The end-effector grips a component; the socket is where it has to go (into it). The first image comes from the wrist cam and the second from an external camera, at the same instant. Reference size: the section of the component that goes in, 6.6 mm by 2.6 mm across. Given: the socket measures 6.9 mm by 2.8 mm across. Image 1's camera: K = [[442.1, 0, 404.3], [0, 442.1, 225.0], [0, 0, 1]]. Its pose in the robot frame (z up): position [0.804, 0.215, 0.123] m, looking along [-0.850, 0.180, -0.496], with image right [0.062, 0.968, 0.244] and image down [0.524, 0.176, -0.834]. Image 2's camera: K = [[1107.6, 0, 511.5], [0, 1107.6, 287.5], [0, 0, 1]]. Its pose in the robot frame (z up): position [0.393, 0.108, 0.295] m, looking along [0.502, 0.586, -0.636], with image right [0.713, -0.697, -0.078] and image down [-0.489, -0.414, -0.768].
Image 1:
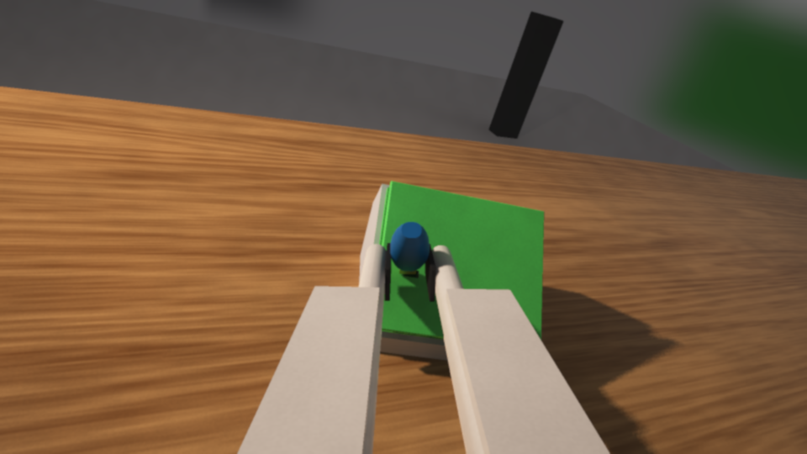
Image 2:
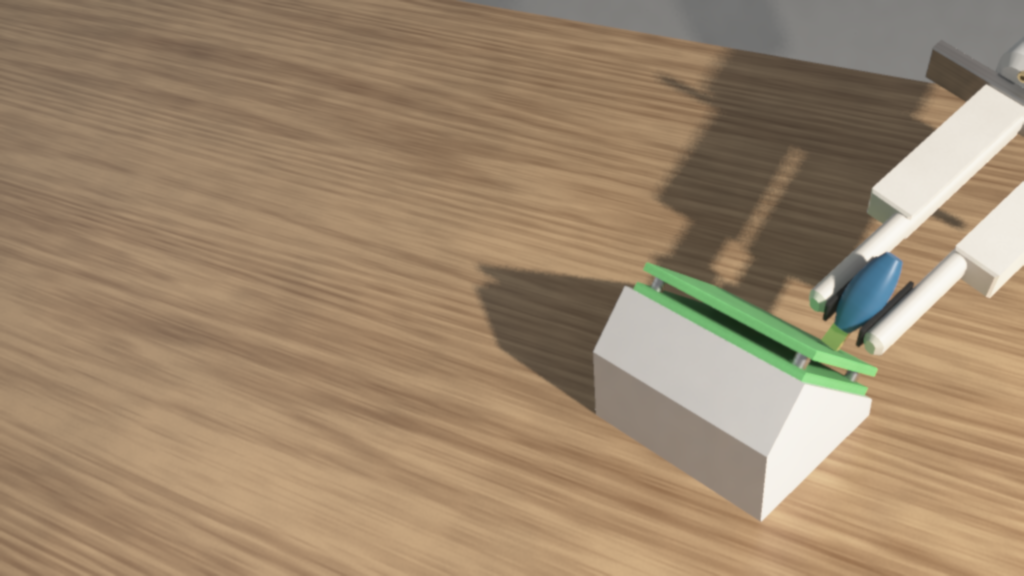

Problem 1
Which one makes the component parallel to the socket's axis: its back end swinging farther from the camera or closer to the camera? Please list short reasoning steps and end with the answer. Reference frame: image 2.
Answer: If it were straight, the component would be seen about 87° from end-on
It's seen about 74° from end-on
Its back end leans 87 - 74 = 13° closer to the camera, so its tip points farther from the camera
Answer: Farther
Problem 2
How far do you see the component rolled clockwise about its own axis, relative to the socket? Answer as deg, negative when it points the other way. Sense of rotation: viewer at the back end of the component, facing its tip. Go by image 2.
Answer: -5
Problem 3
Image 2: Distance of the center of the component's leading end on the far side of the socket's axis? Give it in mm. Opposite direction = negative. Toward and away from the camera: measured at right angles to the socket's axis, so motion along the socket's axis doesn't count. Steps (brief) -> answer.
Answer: Image 2: tip at x=829, y=345, socket at x=825, y=346
Image 1: tip at x=407, y=271, socket at x=410, y=273
Let g be the gap along the axis, d the offset away from image 2's camera, and s the offset to the right in image 2
s ≈ 1.1 mm
In image 2 it looks 0.9 mm out along the axis: 1.0 g + 0.06 d = 0.9
In image 1 it looks -1.3 mm across the axis (down is positive): 0.92 d - 0.39 s = -1.3
Solving: g = 1.0 mm, d = -0.9 mm
Answer: -0.9
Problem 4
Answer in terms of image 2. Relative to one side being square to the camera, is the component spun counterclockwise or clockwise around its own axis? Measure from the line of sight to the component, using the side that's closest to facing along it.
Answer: Clockwise
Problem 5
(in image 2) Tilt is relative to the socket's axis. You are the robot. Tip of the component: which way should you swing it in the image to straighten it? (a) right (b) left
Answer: a
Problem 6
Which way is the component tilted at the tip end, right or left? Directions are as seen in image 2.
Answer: Left
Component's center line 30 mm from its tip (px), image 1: x=410, y=240
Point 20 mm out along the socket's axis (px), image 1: x=423, y=264
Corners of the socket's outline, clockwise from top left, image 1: x=402, y=268, x=418, y=271, x=417, y=277, x=401, y=275
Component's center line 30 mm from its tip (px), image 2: x=879, y=277
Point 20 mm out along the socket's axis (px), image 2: x=851, y=296
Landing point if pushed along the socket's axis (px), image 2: x=828, y=347
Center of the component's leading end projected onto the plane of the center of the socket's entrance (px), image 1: x=407, y=271
